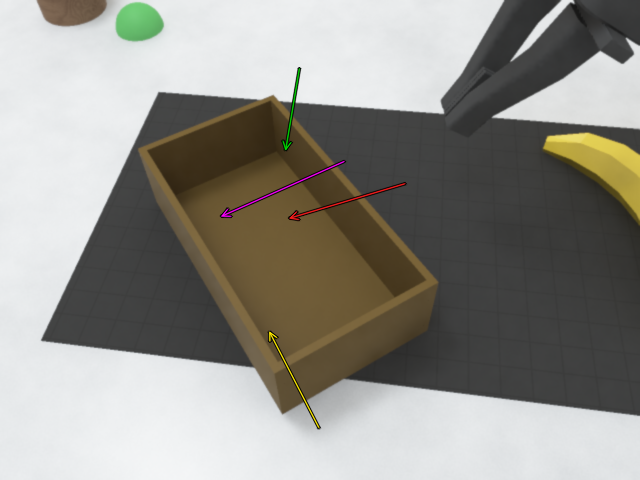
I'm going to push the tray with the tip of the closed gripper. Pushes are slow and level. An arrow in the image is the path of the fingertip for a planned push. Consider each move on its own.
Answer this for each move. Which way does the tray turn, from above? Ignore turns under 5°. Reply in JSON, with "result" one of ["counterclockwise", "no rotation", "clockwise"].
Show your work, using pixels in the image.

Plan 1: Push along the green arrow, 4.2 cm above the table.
Center of mass: [278, 243]
Path: [299, 68] to [285, 149]
The line of the push goes through the center of mass.
The fingertip meets that side 54° from head-on, so it slides along it, and the force ends up right of the center of mass.
That turns it counterclockwise.
Answer: {"result": "counterclockwise"}

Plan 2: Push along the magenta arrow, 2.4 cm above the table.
Center of mass: [278, 243]
Path: [344, 161] to [222, 215]
Looking along the push, its line passes 3.0 cm right of the center of mass.
Pushing on the right turns it counterclockwise.
Answer: {"result": "counterclockwise"}
